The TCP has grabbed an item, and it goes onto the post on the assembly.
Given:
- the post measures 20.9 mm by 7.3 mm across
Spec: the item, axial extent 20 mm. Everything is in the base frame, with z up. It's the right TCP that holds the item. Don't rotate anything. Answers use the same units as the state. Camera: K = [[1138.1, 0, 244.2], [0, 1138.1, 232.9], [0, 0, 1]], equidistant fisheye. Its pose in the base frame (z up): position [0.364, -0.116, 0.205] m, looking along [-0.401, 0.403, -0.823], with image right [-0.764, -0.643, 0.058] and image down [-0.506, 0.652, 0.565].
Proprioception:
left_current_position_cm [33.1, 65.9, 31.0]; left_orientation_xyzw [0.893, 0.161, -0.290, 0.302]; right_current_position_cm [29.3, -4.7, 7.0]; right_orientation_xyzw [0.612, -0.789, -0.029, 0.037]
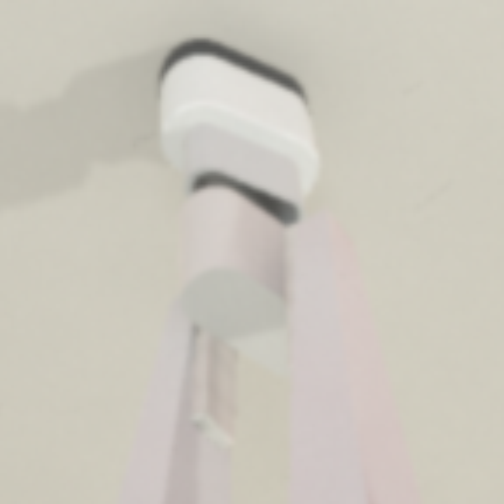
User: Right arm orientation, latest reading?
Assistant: [0.612, -0.789, -0.029, 0.037]

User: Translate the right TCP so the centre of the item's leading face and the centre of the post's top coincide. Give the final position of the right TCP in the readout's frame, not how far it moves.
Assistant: [29.3, -4.7, 6.0]
